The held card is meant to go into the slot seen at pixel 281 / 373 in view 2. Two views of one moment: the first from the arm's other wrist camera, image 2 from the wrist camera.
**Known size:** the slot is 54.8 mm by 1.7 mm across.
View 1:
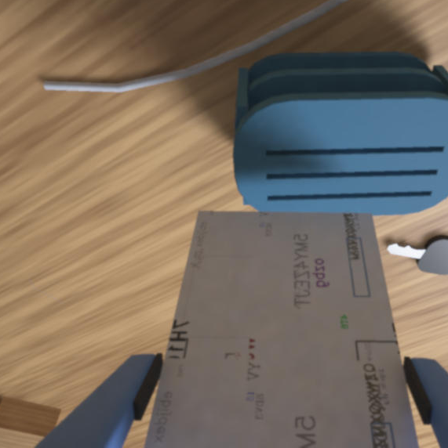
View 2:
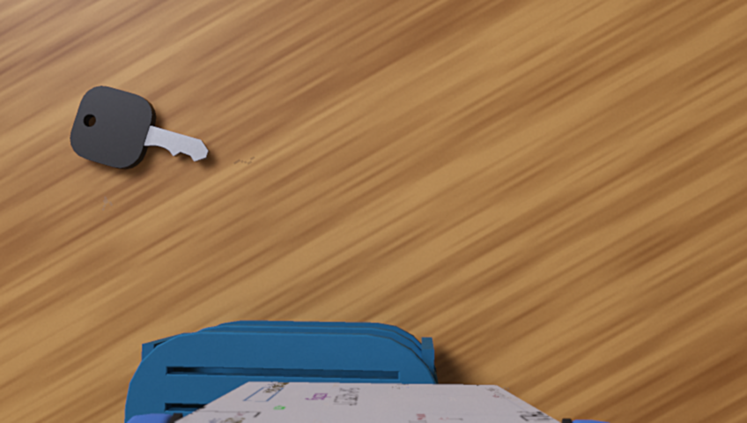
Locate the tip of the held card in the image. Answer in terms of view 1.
x=285, y=212
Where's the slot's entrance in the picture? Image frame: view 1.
x=349, y=195
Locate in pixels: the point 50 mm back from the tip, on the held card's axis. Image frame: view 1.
x=283, y=358
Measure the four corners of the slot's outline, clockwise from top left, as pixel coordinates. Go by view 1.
x=269, y=196, x=429, y=191, x=428, y=195, x=269, y=200
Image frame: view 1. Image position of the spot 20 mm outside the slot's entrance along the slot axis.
x=361, y=235
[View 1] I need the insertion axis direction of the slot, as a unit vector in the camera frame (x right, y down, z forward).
[-0.06, -0.64, 0.76]
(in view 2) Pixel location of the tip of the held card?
x=372, y=385
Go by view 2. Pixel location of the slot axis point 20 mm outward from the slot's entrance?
x=261, y=388
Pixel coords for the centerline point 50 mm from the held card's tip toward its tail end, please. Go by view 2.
x=372, y=421
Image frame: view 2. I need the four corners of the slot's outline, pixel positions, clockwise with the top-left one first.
x=169, y=367, x=395, y=372, x=395, y=379, x=169, y=374
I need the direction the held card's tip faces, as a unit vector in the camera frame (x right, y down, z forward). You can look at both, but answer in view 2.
[0.00, 0.15, 0.99]
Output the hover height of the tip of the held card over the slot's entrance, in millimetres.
9 mm
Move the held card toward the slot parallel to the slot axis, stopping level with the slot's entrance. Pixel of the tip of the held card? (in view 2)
x=375, y=379
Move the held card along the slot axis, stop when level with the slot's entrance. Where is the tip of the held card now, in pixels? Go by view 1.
x=283, y=195
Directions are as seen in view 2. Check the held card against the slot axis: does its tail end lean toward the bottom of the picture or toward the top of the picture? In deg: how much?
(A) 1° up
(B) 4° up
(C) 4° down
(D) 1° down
B
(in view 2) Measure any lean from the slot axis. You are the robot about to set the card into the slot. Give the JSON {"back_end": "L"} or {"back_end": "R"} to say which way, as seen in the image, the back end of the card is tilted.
{"back_end": "R"}
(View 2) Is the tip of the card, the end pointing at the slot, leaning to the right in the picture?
No
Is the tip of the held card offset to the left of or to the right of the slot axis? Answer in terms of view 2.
Right
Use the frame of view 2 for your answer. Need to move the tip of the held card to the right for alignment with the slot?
No
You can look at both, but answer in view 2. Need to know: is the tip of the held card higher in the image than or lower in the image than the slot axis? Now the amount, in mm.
Lower, 1 mm
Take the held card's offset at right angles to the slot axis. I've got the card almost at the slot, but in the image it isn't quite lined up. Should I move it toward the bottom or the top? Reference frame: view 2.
top
